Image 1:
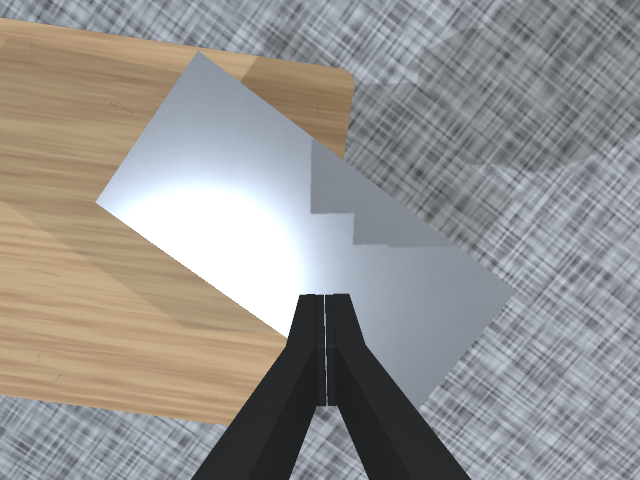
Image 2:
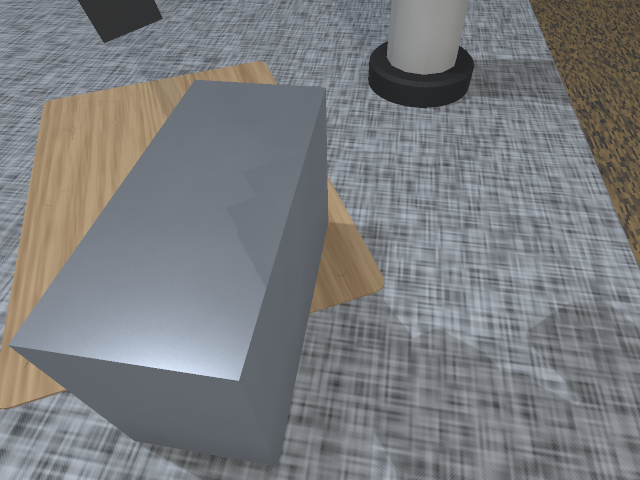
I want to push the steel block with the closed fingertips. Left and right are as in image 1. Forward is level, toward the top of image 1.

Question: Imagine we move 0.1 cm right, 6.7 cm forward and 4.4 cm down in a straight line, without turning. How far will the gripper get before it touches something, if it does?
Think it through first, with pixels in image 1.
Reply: Path of the gripper's tip: (325, 320) to (326, 69)
Height above the table: 15.1 cm to 10.6 cm
Nothing is in the way.
Answer: All the way
